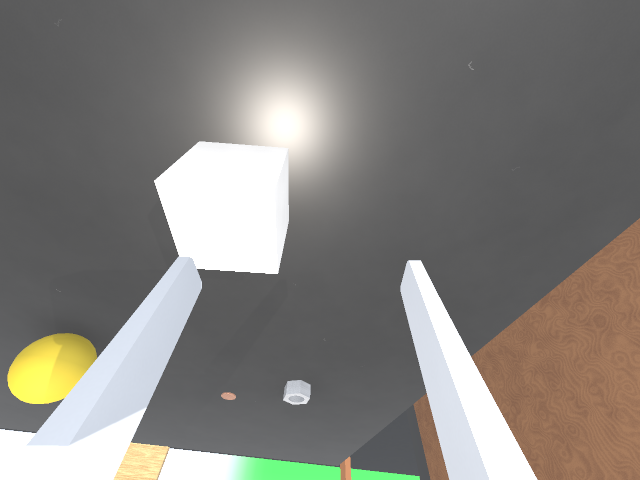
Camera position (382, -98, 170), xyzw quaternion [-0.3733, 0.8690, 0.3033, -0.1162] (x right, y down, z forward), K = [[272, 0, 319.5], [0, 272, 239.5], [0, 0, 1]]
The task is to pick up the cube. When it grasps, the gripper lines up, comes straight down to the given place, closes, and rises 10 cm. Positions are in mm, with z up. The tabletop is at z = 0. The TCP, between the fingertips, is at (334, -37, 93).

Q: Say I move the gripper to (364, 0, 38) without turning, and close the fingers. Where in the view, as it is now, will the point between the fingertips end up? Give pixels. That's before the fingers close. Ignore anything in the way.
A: (223, 208)

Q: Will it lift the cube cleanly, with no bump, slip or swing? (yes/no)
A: yes

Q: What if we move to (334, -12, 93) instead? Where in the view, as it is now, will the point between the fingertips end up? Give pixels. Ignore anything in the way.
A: (260, 300)

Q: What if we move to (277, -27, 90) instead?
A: (366, 336)

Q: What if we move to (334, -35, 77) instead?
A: (297, 249)

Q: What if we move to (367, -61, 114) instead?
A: (260, 216)

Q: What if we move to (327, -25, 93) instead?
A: (292, 295)

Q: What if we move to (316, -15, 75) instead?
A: (298, 286)

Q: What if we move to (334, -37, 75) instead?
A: (303, 243)
